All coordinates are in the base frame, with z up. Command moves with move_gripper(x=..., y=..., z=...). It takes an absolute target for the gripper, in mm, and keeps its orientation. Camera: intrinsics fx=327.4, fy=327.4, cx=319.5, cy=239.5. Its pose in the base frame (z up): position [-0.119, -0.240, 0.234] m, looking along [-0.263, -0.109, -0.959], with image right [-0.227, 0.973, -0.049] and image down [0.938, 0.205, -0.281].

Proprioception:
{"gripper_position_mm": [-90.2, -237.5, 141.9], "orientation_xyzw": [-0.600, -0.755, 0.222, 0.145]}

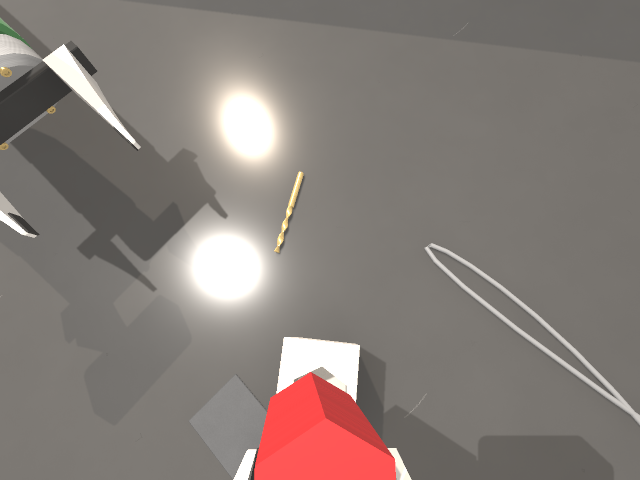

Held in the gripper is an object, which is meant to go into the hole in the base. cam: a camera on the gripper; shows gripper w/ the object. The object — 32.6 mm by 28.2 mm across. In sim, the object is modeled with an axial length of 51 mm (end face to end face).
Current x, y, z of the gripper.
[-90.2, -237.5, 141.9]
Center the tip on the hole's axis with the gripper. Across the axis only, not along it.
move_gripper(x=-86.9, y=-237.2, z=141.9)
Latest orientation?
[-0.600, -0.755, 0.222, 0.145]
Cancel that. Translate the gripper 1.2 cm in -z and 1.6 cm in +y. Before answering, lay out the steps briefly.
Now at [-90.2, -237.5, 141.9]
Move by [0.0, 16.0, -12.0]
x: -90.2 + 0.0 = -90.2
y: -237.5 + 16.0 = -221.5
z: 141.9 - 12.0 = 129.9
So: move_gripper(x=-90.2, y=-221.5, z=129.9)
